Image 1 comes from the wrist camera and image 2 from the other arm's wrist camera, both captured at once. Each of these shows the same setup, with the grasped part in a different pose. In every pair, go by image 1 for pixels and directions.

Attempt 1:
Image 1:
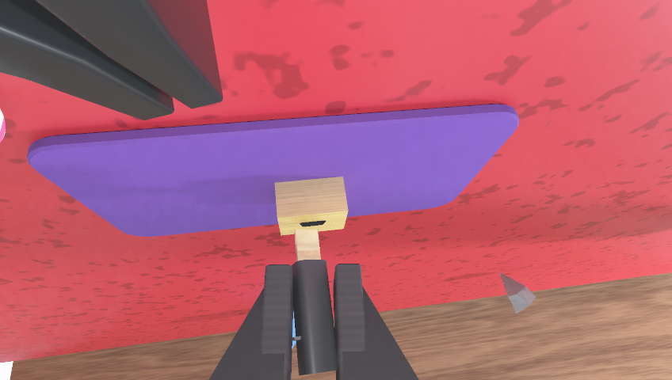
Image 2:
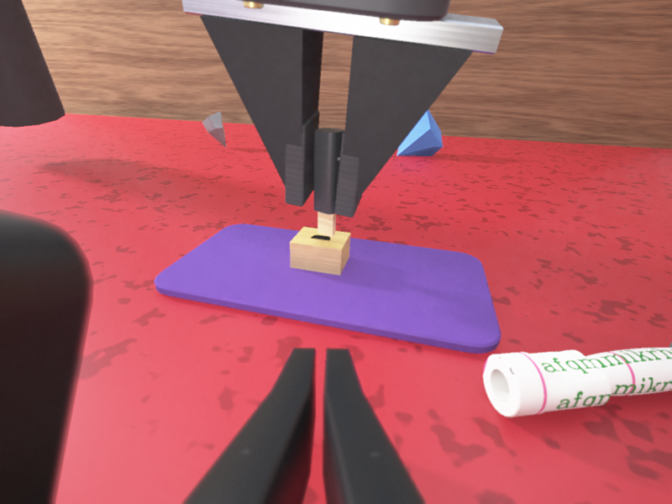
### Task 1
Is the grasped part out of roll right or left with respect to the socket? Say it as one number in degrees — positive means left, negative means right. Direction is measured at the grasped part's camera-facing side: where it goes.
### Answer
-21
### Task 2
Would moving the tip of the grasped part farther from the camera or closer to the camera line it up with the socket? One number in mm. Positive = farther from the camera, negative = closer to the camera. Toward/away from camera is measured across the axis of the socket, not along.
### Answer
1
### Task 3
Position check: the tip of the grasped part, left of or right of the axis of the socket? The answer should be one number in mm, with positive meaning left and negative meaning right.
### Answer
3
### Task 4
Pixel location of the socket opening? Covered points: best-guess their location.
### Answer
[312, 223]

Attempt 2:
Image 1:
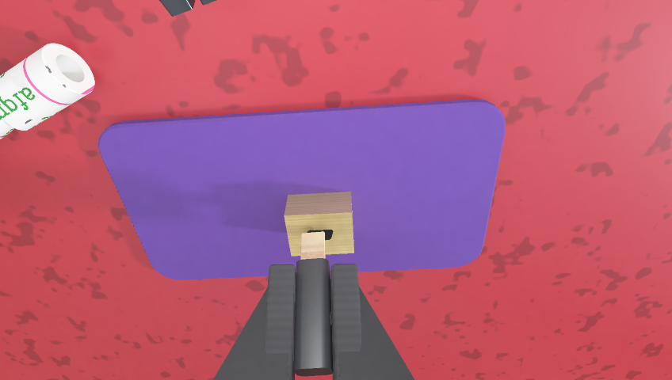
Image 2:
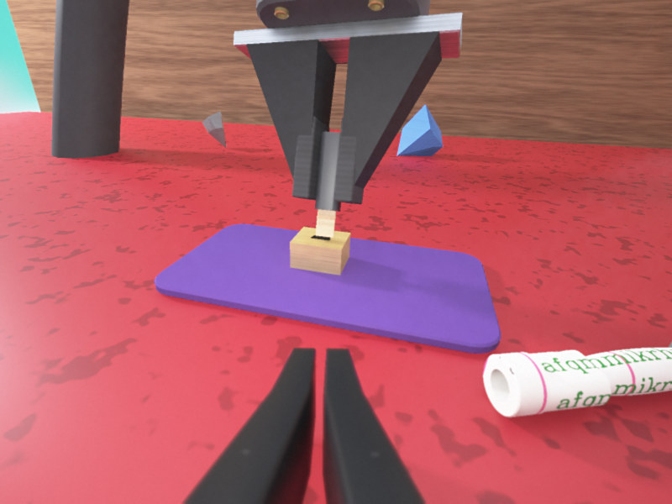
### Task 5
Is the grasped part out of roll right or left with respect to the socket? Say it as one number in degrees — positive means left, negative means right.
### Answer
2
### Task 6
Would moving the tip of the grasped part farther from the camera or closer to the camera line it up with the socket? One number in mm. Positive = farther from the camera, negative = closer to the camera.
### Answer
1
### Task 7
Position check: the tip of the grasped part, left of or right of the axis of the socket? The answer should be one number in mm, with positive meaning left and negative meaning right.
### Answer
2
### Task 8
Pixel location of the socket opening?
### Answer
[320, 235]

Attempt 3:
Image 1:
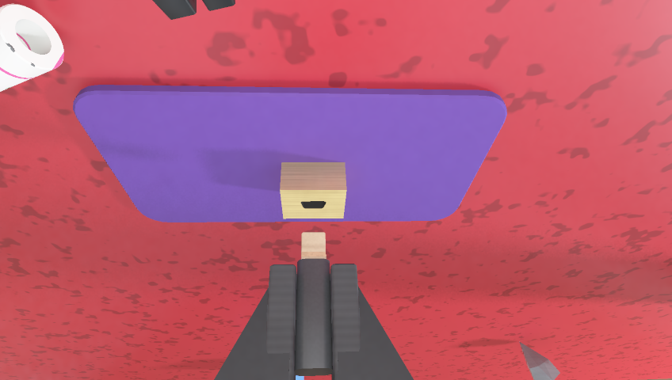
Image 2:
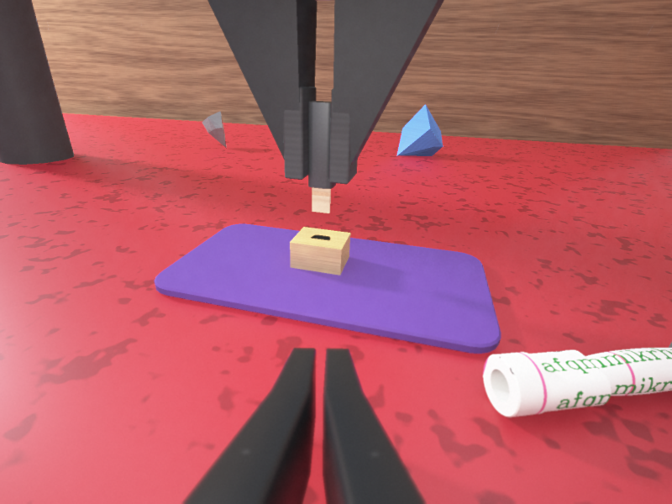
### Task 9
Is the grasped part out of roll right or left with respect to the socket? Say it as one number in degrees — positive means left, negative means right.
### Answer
0
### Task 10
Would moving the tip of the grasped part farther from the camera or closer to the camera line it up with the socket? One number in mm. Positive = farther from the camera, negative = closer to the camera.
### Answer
0
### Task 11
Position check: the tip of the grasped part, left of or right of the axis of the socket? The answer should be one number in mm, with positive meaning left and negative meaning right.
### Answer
0
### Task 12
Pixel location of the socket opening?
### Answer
[313, 204]

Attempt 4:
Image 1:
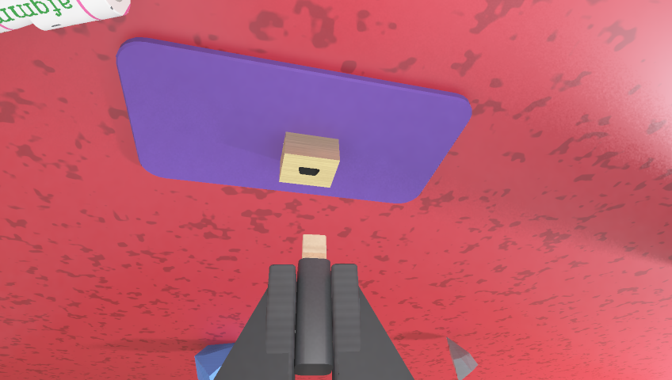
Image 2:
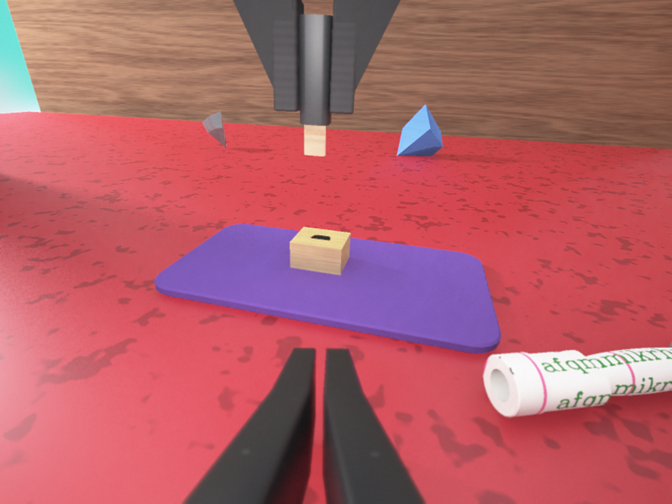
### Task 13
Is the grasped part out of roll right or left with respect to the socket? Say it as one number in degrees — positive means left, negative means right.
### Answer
6
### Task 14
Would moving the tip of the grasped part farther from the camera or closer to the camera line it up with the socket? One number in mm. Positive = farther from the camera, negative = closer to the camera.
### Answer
9
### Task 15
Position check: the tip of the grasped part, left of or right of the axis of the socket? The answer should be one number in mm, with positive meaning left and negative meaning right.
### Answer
-2
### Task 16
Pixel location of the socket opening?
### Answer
[308, 171]

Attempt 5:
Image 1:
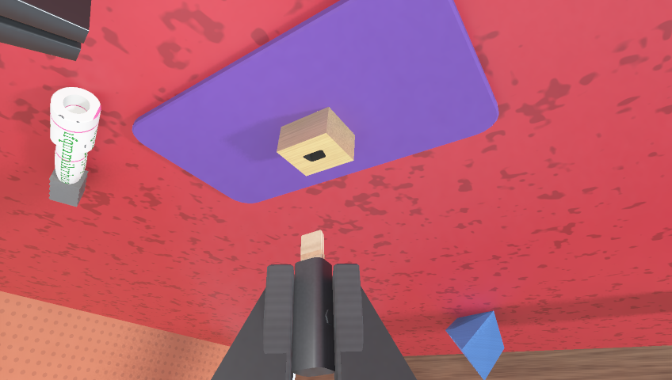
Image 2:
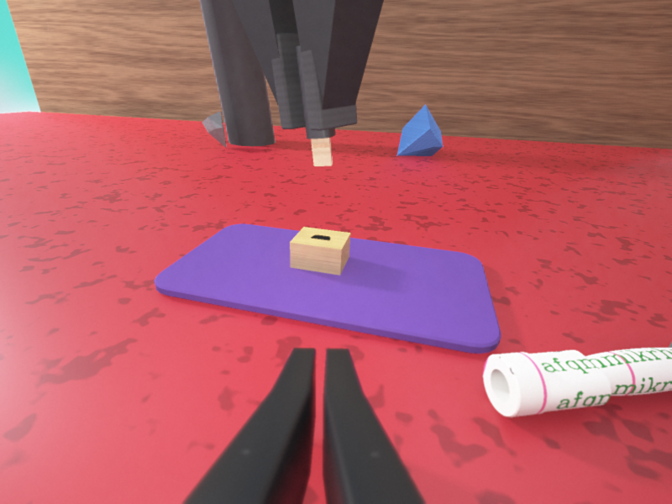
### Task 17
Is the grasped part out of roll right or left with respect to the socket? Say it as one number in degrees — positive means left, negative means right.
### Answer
-5
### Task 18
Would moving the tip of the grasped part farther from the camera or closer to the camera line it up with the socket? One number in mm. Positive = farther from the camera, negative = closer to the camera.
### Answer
-2
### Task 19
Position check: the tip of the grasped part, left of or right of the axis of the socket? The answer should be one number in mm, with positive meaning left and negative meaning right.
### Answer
-2
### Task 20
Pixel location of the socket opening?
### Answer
[315, 156]
